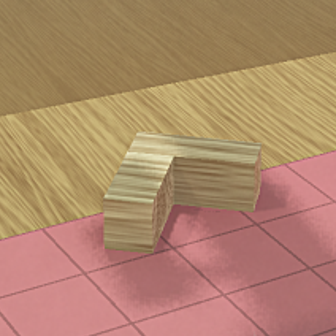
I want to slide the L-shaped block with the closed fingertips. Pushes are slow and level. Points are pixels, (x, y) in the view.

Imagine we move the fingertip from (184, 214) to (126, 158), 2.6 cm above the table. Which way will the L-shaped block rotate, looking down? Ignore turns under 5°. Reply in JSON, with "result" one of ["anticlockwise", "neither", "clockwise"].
{"result": "clockwise"}
